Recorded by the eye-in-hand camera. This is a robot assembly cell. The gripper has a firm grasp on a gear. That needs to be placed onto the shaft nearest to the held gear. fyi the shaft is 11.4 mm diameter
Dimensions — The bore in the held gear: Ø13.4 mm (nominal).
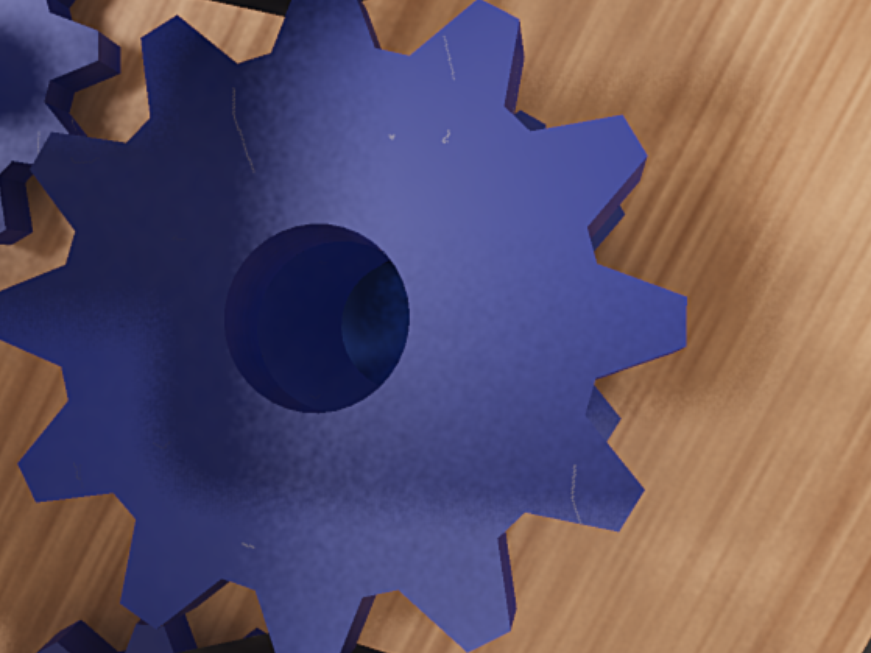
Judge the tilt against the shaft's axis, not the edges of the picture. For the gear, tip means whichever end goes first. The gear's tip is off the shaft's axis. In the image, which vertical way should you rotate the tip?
Up

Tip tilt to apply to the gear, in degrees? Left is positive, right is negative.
+6.2°

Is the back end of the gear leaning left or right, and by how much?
Left, 6.2°

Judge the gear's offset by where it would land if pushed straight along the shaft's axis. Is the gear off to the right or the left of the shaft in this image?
The left

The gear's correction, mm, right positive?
4.9 mm
